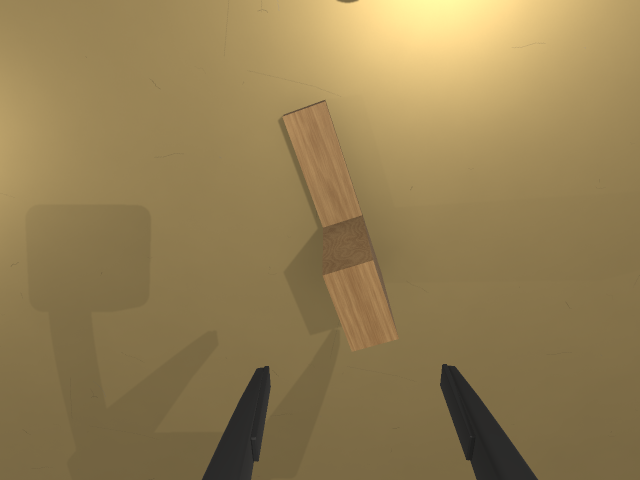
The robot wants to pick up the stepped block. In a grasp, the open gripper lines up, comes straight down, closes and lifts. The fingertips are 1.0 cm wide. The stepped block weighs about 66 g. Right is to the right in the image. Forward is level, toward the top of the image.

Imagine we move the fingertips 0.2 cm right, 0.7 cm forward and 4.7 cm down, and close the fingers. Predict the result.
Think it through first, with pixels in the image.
Open fingertips: (284, 298) and (422, 297)
Their height above the table: 8.0 cm
Way in: clear.
Between the pads: nothing. They close 0.6 cm short of it.
Answer: The fingers miss it, and close on air.

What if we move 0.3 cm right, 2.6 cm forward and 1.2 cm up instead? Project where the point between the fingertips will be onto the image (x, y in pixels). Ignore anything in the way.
(368, 339)

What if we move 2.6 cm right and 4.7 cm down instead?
(402, 310)

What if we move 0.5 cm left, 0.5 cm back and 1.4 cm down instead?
(340, 361)

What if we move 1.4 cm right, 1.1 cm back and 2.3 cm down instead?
(382, 360)
